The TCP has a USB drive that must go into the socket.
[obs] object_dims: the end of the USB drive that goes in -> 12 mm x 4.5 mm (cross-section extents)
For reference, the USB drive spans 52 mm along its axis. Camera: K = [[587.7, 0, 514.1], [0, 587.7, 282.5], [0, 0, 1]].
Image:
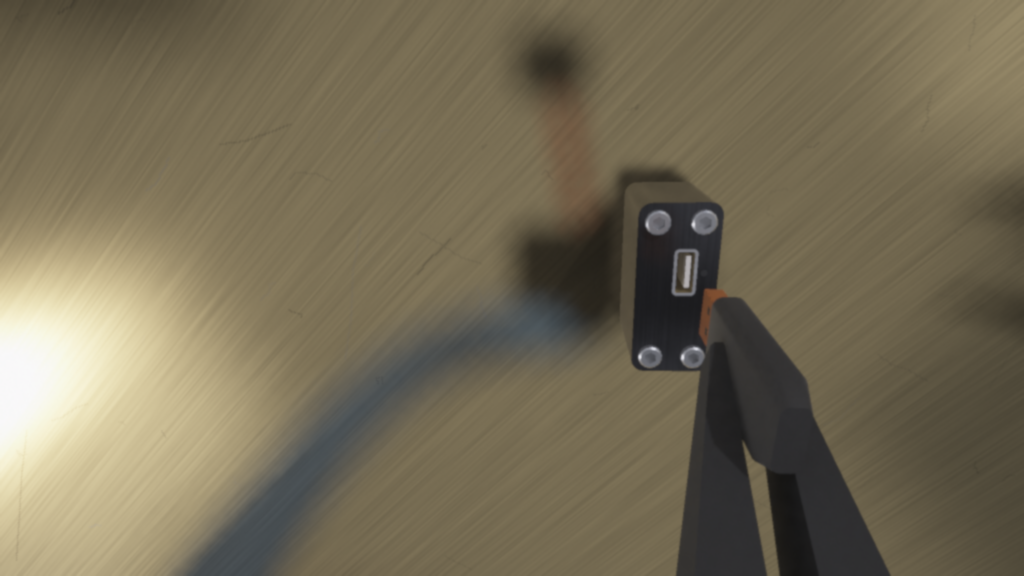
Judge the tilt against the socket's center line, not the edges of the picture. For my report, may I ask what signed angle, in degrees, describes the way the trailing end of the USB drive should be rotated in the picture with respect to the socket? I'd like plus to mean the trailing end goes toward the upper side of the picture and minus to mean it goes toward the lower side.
+2°

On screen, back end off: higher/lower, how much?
Lower, 2°

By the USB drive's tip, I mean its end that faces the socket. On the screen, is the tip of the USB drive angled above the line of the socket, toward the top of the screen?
Yes
